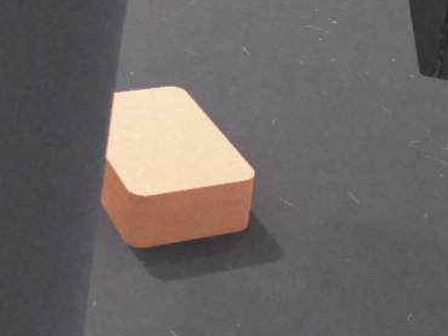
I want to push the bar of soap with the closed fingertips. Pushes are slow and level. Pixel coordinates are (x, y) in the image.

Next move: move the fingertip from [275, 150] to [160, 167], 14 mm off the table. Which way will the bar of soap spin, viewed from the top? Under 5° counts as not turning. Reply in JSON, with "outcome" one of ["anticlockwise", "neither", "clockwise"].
{"outcome": "clockwise"}
